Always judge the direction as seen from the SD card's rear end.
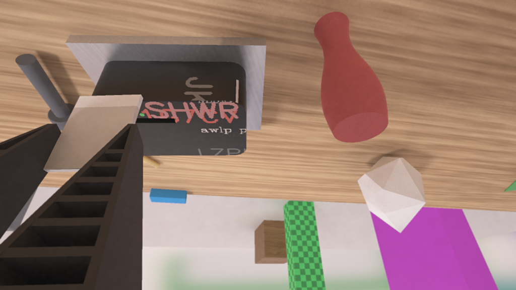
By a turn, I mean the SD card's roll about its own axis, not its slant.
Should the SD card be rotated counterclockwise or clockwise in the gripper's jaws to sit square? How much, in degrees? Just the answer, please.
clockwise, 4°
